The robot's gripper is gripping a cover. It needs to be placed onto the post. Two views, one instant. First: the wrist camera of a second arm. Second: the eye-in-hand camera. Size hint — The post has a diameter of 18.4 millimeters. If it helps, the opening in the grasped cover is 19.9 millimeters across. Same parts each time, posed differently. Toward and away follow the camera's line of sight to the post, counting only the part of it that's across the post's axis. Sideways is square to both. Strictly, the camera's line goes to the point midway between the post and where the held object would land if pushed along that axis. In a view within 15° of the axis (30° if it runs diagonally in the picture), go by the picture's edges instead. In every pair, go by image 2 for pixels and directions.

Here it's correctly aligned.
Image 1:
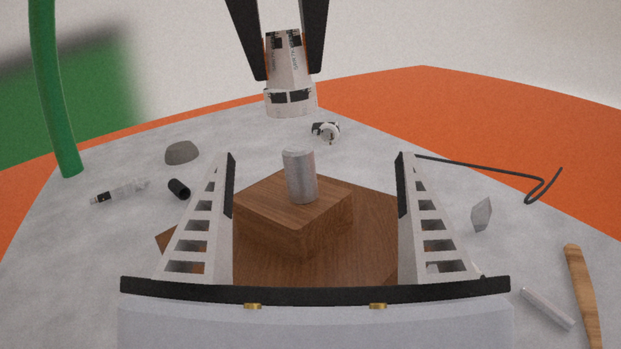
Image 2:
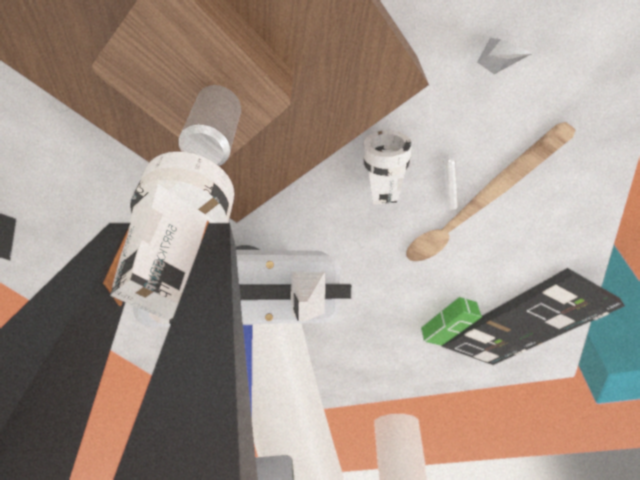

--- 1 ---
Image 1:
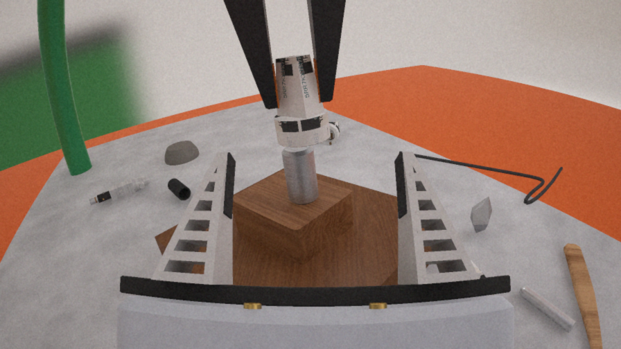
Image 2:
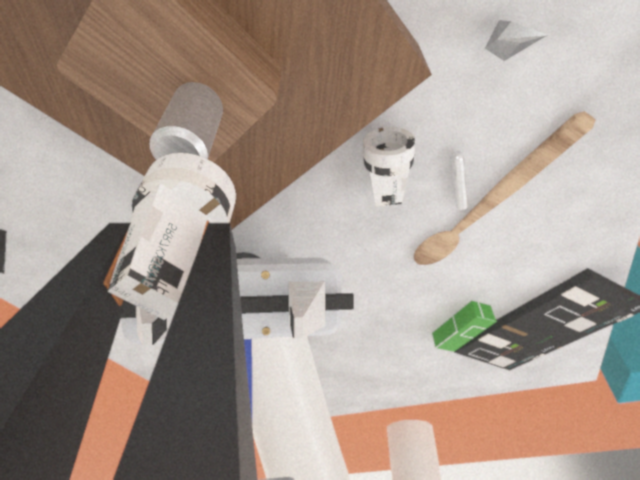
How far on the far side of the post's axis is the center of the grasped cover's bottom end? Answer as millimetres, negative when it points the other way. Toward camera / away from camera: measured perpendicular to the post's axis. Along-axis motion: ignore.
5.3
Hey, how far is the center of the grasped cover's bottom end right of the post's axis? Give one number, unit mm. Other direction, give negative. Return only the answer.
8.1

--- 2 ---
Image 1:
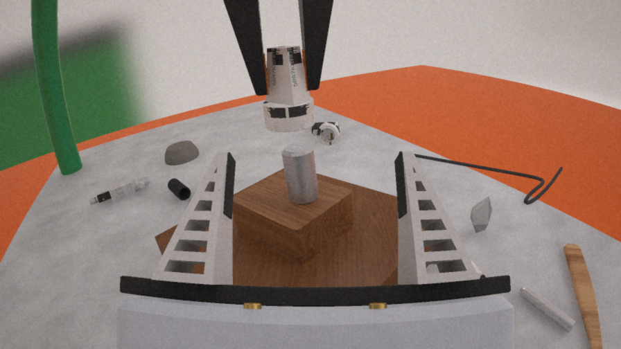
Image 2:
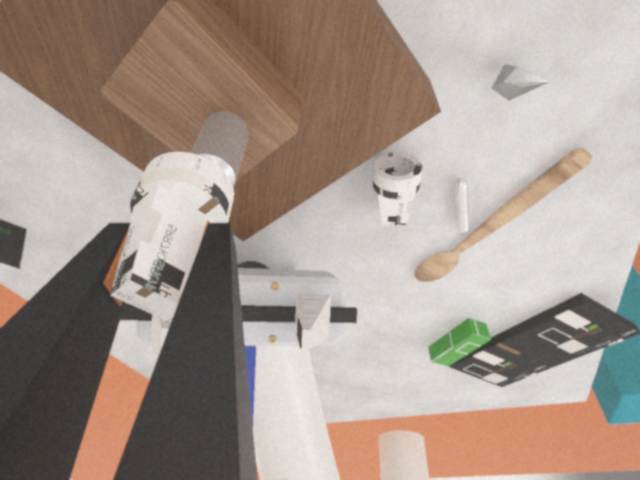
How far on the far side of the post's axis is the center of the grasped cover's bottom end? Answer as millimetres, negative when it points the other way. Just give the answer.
-4.0
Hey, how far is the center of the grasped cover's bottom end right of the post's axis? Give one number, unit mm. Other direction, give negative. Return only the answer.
-4.4
